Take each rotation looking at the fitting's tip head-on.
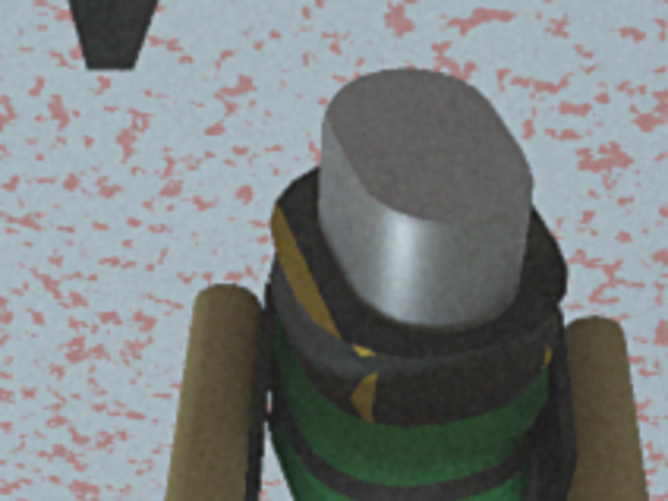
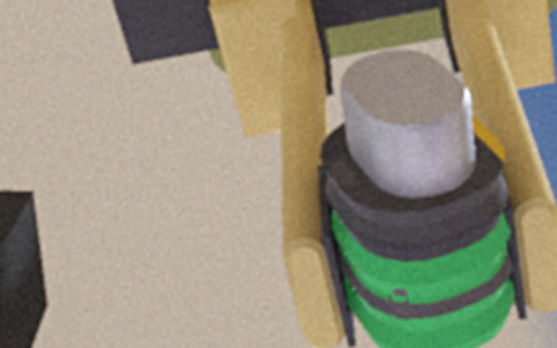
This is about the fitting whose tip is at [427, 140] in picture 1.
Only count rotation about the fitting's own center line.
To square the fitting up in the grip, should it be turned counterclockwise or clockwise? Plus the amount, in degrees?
Clockwise, 20 degrees
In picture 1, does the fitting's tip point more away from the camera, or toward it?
Toward
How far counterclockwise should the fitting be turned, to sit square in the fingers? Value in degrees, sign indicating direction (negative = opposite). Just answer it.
-20
